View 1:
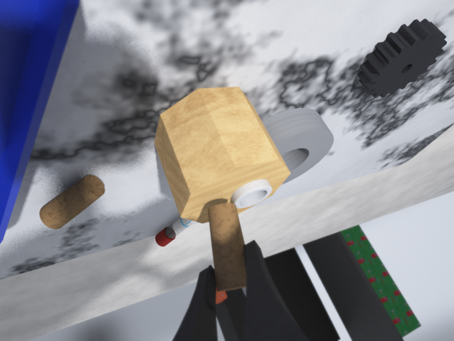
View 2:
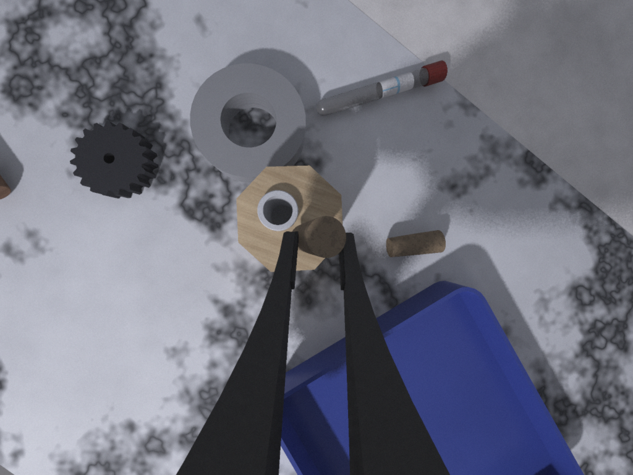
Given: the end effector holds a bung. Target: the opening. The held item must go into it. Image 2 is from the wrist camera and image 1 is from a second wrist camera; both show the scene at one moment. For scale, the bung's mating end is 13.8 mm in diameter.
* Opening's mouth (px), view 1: [253, 198]
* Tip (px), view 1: [221, 207]
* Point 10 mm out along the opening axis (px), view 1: [262, 217]
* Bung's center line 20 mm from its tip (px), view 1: [229, 254]
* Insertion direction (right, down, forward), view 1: [-0.38, -0.82, 0.43]
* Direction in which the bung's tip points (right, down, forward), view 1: [-0.17, -0.91, 0.38]
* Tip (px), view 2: [303, 237]
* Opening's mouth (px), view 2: [277, 210]
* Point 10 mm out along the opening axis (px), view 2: [275, 207]
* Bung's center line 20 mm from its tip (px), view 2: [315, 237]
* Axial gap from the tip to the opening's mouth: 1.6 mm
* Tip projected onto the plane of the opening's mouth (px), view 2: [303, 237]
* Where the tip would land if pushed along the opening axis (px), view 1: [220, 204]
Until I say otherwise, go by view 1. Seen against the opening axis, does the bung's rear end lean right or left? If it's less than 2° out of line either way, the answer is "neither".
Left
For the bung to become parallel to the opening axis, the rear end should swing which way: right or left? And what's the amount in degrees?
13° right
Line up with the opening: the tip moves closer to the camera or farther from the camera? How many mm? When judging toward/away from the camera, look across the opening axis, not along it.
10.0 mm farther
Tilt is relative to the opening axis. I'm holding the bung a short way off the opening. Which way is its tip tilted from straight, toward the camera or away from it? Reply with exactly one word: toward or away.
toward
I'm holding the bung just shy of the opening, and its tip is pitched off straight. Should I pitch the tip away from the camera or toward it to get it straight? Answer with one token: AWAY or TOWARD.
AWAY
